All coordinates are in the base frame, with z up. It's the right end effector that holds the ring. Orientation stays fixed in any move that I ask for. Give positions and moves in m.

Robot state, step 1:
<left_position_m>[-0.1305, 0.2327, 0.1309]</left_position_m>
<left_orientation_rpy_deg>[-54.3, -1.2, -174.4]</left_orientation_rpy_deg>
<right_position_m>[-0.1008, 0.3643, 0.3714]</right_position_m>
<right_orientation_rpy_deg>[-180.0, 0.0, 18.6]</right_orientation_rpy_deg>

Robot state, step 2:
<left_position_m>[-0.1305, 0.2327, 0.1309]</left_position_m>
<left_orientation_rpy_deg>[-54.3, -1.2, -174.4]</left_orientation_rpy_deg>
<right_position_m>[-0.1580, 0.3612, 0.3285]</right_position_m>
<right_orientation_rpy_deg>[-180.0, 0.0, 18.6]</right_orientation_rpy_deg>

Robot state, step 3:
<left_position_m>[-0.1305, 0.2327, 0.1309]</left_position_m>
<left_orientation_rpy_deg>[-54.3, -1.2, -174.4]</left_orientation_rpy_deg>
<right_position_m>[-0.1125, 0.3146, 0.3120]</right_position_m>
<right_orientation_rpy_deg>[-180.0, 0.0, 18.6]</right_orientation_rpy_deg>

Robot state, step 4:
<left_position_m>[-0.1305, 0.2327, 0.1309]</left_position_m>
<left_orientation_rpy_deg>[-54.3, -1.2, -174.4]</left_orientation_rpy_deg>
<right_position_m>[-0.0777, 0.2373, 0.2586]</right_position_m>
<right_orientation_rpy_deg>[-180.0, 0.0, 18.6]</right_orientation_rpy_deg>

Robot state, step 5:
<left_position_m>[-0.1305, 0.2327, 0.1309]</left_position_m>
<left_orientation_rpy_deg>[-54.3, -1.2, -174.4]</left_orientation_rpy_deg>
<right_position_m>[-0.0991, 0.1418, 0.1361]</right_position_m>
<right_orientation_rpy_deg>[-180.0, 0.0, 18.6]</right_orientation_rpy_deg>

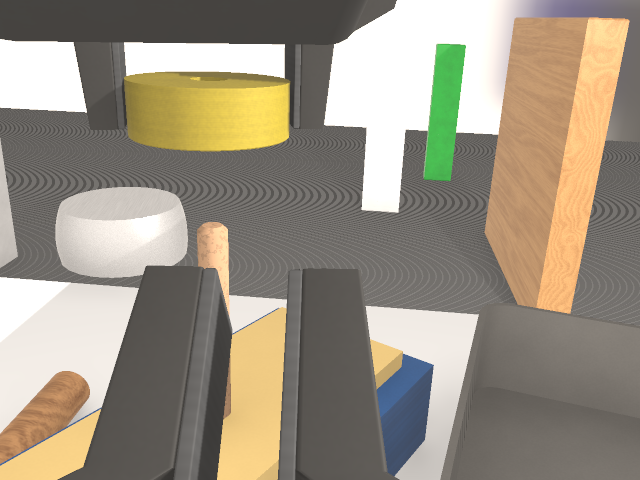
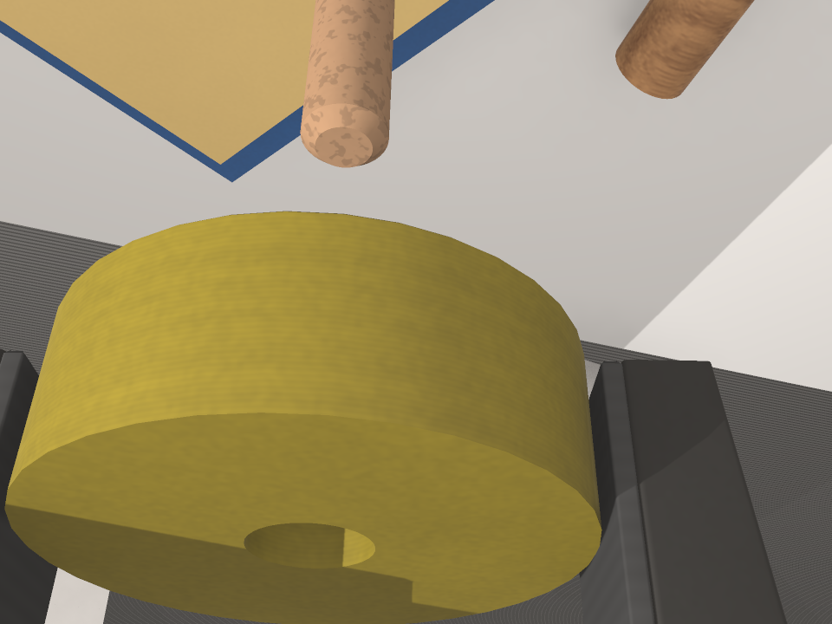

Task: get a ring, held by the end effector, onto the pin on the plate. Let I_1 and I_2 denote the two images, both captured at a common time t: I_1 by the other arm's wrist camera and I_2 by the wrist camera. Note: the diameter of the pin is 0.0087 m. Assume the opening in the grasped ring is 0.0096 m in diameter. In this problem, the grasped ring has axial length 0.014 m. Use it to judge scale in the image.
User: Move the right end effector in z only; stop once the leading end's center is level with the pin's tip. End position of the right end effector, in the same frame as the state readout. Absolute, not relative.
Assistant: [-0.0991, 0.1418, 0.1105]
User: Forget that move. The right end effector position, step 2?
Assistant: [-0.1580, 0.3612, 0.3285]
